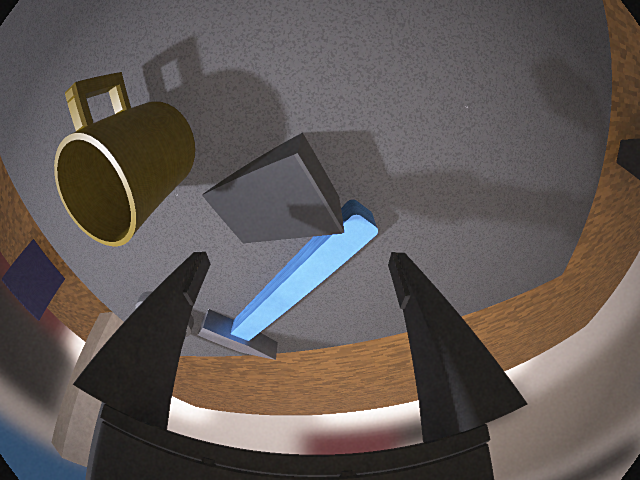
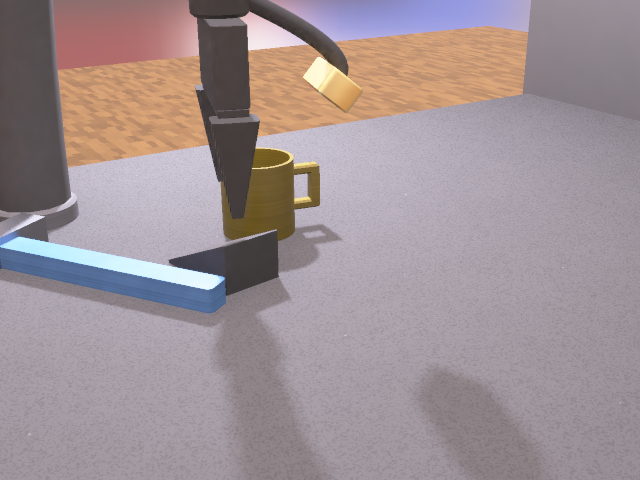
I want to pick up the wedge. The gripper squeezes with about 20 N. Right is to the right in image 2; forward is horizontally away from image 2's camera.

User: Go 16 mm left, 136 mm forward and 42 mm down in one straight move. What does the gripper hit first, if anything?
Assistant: The mug
